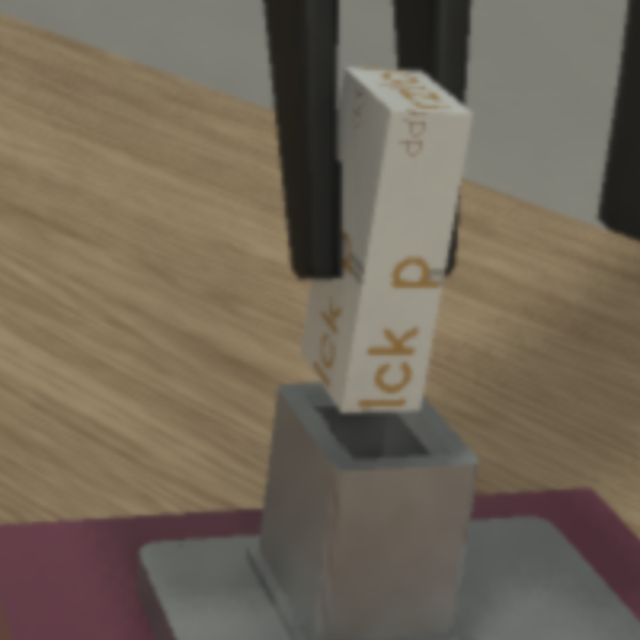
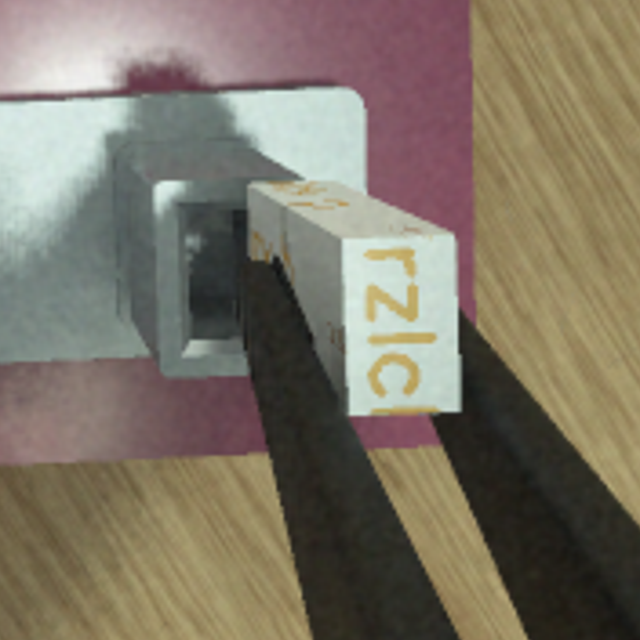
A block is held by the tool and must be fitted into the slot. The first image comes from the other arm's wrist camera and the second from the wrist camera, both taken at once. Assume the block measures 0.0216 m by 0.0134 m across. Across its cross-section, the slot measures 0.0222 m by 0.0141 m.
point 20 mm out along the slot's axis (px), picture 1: (390, 312)
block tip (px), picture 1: (358, 381)
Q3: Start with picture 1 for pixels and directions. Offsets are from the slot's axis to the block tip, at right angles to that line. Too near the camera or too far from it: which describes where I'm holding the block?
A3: Too near the camera.
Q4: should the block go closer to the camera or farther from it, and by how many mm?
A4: farther from the camera, 9.1 mm
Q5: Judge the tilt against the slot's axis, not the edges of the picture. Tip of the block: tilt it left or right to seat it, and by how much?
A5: Right by 2°
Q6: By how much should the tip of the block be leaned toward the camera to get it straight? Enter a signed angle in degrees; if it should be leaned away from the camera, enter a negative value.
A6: 2°
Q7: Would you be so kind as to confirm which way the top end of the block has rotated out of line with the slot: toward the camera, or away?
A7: Toward
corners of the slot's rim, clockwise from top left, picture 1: (316, 396), (390, 393), (437, 449), (358, 453)
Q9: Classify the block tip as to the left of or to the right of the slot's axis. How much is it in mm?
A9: 3.7 mm left
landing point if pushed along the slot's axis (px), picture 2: (274, 234)
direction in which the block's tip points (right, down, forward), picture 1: [-0.16, 0.95, 0.27]
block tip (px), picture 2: (292, 249)
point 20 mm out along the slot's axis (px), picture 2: (264, 309)
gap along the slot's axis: 10.9 mm
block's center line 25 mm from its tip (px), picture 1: (382, 239)
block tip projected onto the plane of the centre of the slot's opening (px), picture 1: (350, 442)
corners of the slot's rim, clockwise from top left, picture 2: (189, 214), (273, 210), (277, 340), (193, 344)
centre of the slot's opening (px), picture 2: (233, 277)
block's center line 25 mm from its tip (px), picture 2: (339, 282)
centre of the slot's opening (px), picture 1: (375, 422)
